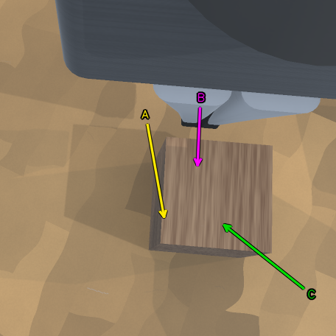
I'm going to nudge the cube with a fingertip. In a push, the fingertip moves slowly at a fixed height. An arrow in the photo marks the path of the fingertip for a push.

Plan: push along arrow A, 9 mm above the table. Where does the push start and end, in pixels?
From [147, 124] to [164, 216]

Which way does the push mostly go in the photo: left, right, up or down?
down

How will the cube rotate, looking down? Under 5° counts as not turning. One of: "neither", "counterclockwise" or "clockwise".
counterclockwise
